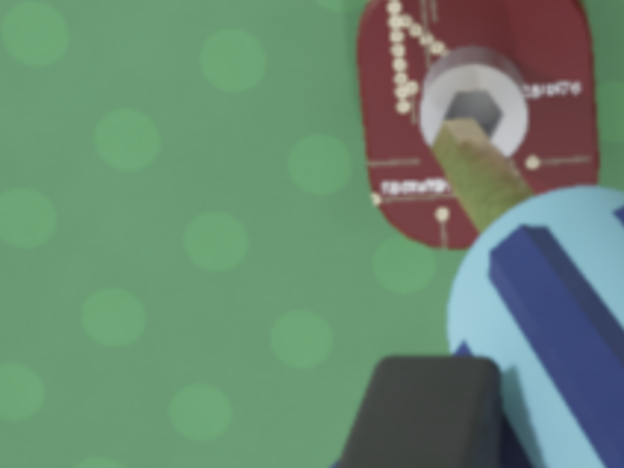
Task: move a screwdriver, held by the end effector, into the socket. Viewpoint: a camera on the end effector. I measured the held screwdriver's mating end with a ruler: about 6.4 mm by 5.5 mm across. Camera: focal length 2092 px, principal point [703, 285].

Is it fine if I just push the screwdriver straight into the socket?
No. Swing the screwdriver's back end 10.8° to the left, pivoting on its tip. Roll it 2.3° anticlockwise, as seen from its back end. Shift the screwdriver 1 mm to the right and 2 mm nearer to the camera. Then slide it straight in.
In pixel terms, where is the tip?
[458, 144]
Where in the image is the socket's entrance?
[473, 116]
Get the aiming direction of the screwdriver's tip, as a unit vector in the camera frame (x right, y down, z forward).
[-0.28, -0.31, 0.91]
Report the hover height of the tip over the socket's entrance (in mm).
4 mm
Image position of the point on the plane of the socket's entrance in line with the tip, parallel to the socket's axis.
[459, 134]
